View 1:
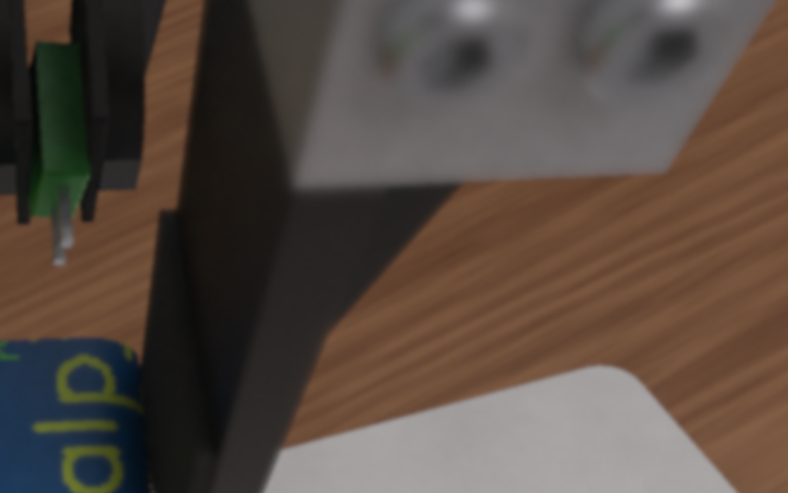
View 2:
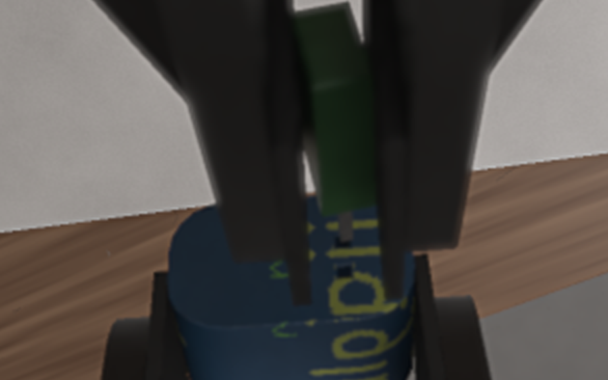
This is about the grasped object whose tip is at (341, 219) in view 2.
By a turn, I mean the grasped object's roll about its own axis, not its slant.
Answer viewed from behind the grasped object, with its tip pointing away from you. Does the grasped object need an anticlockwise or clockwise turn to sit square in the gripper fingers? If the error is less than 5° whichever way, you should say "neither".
clockwise

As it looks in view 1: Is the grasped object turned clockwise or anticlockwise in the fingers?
clockwise

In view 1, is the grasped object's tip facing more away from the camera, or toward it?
toward
